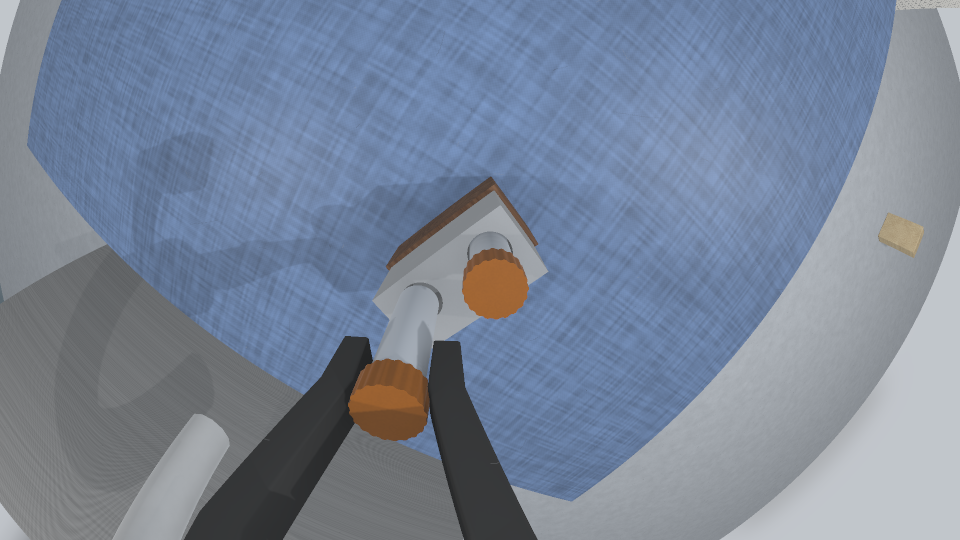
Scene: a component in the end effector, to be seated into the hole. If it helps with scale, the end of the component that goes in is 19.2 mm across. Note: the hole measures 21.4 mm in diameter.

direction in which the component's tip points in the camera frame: [-0.01, -0.37, 0.93]
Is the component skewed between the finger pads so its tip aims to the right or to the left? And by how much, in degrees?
0°
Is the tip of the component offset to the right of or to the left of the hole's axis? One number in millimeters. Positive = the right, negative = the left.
-1.1
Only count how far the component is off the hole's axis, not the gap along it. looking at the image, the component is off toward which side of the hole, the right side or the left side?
the left side
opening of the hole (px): (421, 302)
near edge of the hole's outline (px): (427, 283)
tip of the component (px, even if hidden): (418, 303)
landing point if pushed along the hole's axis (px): (421, 295)
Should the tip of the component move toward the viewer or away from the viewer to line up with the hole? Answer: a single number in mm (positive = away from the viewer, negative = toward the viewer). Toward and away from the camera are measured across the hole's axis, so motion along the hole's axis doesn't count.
3.6
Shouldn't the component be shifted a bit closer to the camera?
No
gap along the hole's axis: 8.4 mm
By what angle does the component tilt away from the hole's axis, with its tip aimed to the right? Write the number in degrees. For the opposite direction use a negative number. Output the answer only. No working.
0
